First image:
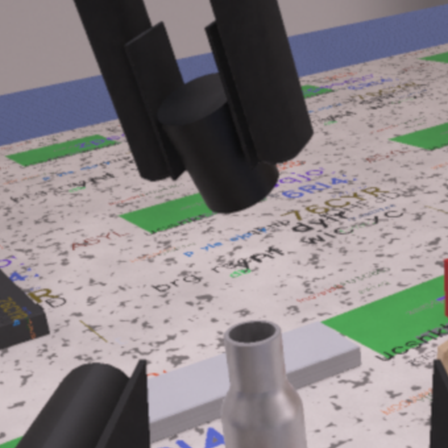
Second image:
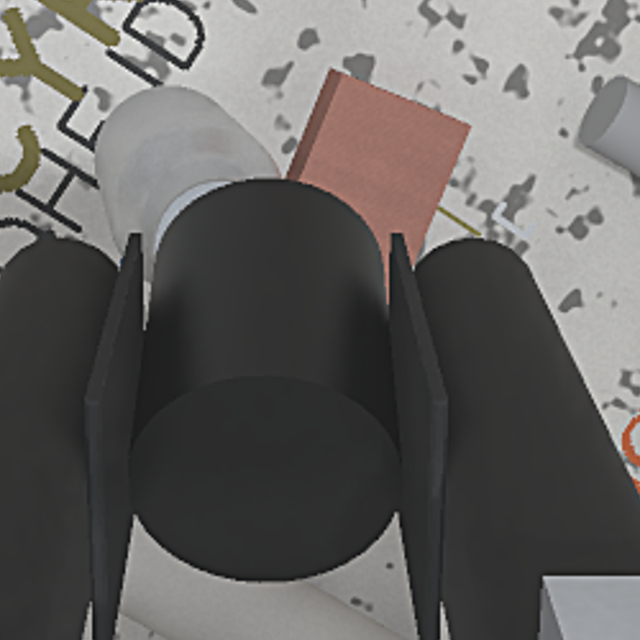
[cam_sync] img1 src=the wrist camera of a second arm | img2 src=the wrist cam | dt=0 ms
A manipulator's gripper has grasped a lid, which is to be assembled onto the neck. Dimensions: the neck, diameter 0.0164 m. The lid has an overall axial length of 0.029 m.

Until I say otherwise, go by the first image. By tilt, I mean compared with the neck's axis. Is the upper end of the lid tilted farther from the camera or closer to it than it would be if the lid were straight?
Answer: closer
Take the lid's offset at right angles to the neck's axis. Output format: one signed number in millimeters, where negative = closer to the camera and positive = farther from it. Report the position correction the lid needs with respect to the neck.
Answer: -5.1
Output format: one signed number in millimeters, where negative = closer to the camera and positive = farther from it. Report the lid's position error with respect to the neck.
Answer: 5.1
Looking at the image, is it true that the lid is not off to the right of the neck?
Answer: No
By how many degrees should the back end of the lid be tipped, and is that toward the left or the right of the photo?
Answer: 17.7°, toward the right.
